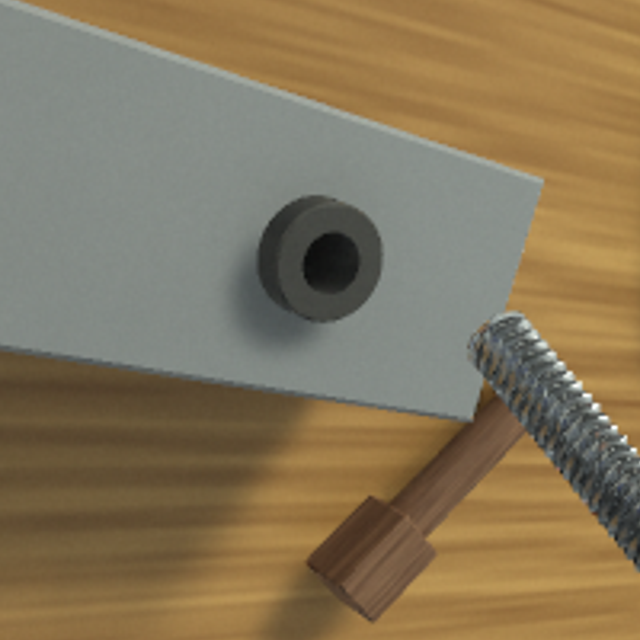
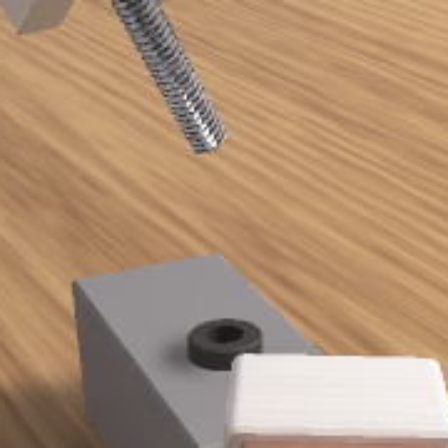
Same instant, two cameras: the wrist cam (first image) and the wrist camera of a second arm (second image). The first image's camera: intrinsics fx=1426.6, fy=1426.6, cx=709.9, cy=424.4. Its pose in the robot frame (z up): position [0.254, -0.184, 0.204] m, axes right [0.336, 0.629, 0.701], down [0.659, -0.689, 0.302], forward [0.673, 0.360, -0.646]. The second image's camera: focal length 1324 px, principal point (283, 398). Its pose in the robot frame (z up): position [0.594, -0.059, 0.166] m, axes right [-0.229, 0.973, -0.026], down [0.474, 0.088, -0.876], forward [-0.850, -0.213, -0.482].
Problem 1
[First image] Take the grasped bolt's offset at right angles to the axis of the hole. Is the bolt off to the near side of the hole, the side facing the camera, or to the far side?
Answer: near

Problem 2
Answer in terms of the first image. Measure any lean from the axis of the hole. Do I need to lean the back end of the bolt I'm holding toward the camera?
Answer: Yes.

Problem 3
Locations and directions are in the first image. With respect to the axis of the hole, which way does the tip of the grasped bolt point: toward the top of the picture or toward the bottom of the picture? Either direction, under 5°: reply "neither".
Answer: Up

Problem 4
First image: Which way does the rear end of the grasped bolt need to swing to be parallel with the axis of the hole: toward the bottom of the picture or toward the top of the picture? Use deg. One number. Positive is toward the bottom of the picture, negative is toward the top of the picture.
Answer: -23.9
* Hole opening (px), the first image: (331, 263)
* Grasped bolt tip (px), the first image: (495, 335)
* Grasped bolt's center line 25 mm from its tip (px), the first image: (628, 499)
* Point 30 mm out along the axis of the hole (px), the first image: (466, 322)
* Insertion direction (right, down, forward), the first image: [-0.70, -0.30, 0.65]
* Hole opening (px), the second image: (224, 334)
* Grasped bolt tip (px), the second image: (209, 141)
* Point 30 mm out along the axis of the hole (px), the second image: (217, 201)
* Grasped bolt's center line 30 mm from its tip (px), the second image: (146, 23)
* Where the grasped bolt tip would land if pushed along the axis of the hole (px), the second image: (219, 325)
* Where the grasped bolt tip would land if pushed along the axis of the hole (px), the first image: (302, 251)

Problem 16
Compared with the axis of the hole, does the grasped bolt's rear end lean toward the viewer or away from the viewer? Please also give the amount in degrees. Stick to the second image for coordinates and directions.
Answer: Toward, 20.7°

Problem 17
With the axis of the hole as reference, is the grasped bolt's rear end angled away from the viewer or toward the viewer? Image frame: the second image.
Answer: Toward
